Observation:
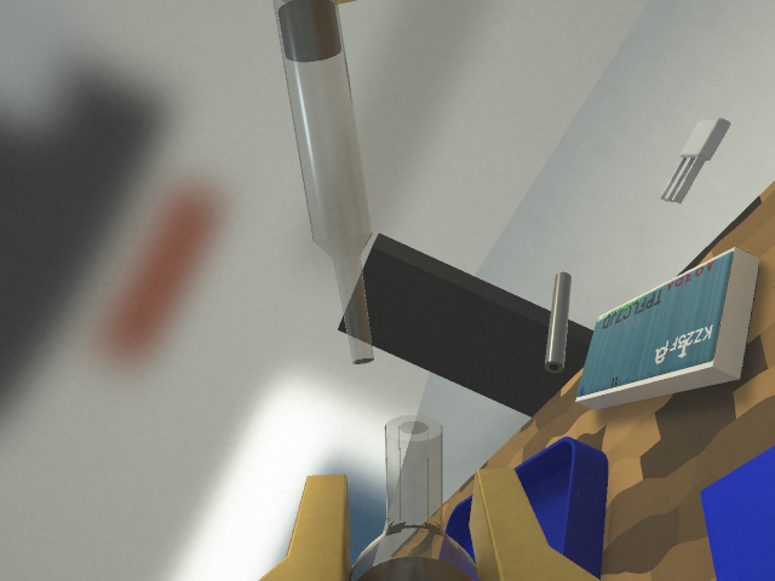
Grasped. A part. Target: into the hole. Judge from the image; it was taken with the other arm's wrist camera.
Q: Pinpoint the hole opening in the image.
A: [413, 427]
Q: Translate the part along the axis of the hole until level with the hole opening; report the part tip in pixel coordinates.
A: [365, 426]
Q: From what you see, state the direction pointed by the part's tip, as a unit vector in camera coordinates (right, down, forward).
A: [0.15, 0.98, 0.12]
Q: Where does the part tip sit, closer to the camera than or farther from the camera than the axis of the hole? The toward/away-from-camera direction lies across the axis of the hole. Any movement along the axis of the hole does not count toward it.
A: Farther
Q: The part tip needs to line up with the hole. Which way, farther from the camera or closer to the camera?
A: Closer
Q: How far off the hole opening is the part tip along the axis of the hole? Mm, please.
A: 11 mm
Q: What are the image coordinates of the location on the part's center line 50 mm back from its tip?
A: [309, 27]
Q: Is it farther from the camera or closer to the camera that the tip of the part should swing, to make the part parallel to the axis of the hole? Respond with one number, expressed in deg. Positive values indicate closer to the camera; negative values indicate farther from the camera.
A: -5.3
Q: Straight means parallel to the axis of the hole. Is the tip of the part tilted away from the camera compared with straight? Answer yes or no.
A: no
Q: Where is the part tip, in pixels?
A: [363, 361]
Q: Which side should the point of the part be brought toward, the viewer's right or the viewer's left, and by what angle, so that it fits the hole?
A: The viewer's left, 7.5°
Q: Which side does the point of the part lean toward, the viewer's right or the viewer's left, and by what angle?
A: The viewer's right, 7.5°
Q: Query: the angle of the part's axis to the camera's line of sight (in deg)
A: 76.4°
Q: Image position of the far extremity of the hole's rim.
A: [412, 420]
